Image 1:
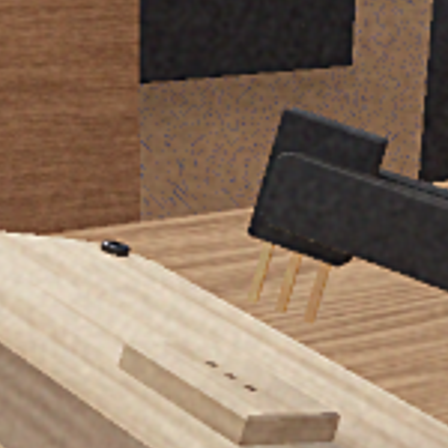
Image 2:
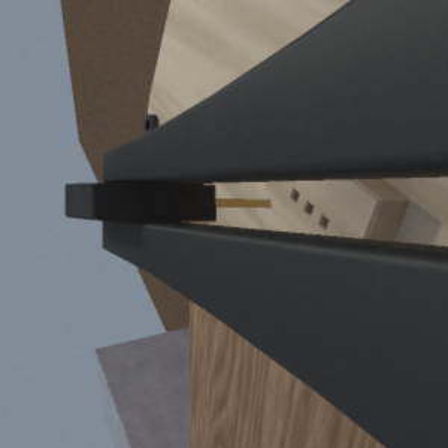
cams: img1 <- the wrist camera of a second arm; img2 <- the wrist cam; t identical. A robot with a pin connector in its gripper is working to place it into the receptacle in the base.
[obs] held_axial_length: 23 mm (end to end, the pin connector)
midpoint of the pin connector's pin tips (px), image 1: [280, 311]
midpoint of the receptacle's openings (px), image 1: [232, 376]
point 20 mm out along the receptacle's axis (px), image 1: [283, 212]
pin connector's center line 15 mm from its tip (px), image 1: [317, 187]
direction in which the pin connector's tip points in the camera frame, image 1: [-0.30, 0.94, 0.17]
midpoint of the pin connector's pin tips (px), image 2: [253, 203]
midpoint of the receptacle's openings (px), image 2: [308, 208]
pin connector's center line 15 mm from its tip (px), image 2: [136, 201]
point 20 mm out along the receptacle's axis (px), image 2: [157, 201]
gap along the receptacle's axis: 9.0 mm
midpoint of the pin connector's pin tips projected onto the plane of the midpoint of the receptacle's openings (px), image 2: [323, 206]
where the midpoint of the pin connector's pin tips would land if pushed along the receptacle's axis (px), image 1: [257, 384]
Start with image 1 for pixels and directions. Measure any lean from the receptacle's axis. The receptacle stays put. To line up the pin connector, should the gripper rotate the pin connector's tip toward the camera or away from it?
Rotate the tip 2° toward the camera.
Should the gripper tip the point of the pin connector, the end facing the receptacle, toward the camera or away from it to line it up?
Toward the camera
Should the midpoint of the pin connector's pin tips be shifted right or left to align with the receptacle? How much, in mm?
left, 3.0 mm
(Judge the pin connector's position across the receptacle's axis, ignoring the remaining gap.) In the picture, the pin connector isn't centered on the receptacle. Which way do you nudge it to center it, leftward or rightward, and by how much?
Leftward, 3.0 mm
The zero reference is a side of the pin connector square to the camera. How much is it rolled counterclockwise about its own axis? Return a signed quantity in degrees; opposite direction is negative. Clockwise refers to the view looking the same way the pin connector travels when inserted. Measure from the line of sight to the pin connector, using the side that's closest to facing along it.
-14
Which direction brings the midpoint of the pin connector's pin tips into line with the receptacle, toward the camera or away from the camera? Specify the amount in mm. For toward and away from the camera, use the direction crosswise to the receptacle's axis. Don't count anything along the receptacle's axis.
away, 0.4 mm
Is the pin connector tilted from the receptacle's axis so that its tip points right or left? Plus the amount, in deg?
0°
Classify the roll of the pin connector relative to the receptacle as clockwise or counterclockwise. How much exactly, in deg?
counterclockwise, 29°
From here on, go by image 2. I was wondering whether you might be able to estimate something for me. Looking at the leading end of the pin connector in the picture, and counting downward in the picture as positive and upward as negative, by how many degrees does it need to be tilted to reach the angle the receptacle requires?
+2°
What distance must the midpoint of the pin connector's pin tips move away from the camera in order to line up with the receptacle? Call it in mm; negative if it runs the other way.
3.0
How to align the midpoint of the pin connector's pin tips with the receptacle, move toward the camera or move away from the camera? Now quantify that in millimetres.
away, 3.0 mm
